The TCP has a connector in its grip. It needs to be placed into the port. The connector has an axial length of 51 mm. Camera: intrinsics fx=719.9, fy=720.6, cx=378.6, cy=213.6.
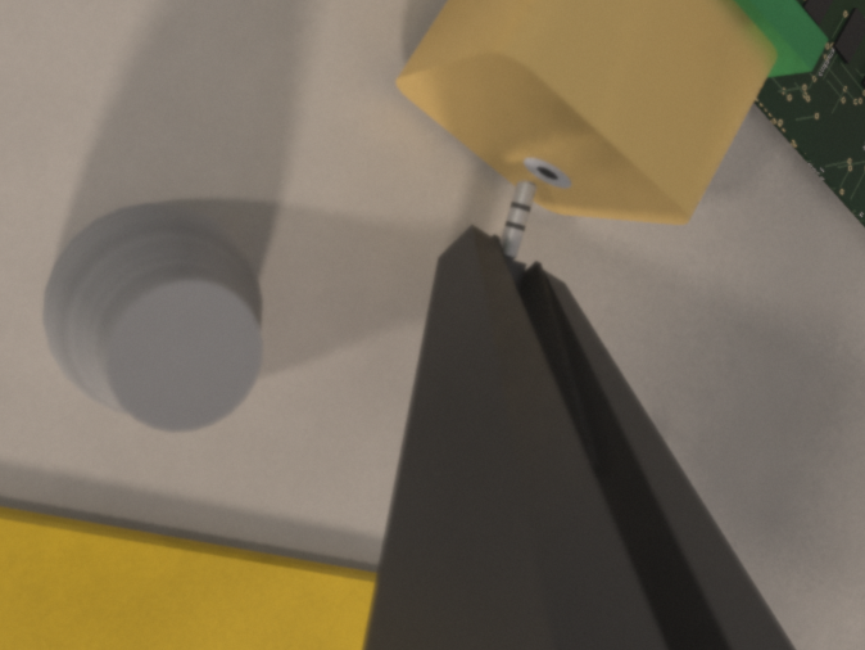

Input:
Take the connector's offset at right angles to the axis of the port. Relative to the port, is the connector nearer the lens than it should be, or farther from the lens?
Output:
Farther

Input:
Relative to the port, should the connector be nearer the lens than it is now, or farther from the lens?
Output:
Nearer

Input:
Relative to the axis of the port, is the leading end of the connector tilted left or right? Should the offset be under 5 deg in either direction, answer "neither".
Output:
Left

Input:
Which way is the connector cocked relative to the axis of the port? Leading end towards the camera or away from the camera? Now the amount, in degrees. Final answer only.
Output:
Towards, 11.3 deg

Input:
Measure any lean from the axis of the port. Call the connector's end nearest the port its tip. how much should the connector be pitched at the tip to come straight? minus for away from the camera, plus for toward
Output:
-11.3°

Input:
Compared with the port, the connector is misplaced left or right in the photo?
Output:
Left

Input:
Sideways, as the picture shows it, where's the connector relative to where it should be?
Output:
Too far left
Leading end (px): (528, 181)
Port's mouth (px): (547, 173)
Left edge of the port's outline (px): (536, 167)
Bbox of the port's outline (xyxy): [536, 166, 558, 179]
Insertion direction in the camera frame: [0.53, -0.83, 0.18]
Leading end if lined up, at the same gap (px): (539, 185)
